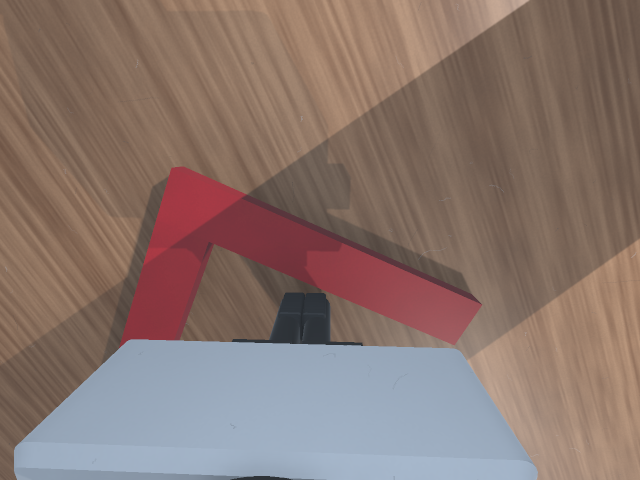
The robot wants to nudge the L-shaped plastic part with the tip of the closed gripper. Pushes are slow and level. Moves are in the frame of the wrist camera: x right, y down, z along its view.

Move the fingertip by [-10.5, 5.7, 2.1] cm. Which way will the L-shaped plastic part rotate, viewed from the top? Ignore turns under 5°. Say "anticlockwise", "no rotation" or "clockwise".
clockwise

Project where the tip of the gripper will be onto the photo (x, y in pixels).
[114, 406]

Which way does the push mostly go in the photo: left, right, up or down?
left
